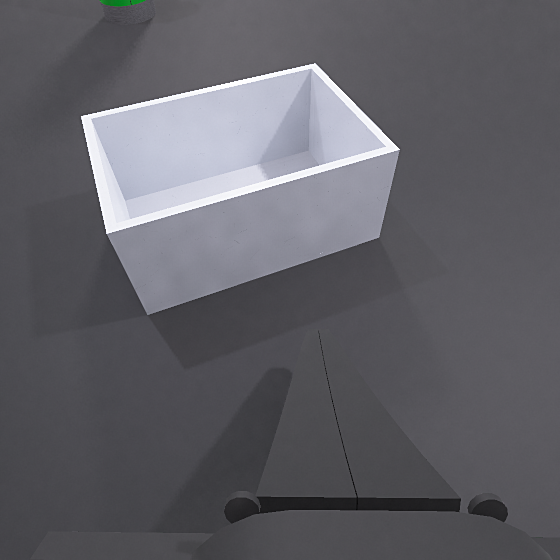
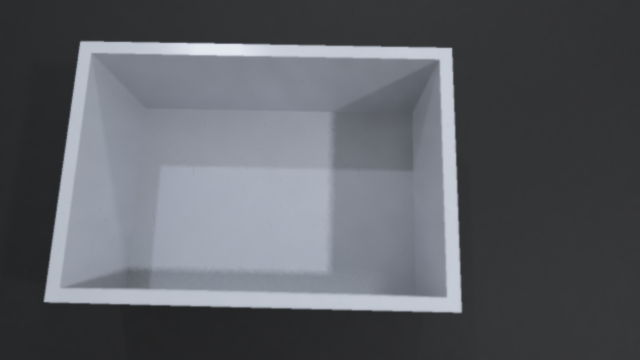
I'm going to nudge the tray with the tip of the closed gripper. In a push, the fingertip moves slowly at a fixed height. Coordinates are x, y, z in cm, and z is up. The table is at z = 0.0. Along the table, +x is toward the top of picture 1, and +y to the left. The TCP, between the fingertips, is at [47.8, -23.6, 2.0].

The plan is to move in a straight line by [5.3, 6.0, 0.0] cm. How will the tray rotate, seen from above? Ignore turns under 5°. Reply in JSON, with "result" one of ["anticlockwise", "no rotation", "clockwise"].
{"result": "clockwise"}

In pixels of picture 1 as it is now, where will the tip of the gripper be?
[179, 234]

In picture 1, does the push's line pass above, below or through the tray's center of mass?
Below it
